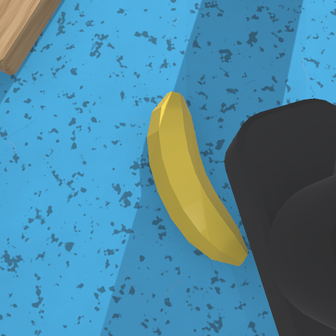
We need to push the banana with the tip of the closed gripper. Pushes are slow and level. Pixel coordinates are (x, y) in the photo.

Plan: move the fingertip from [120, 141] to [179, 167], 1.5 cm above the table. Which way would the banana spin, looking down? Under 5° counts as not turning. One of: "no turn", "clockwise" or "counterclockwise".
clockwise
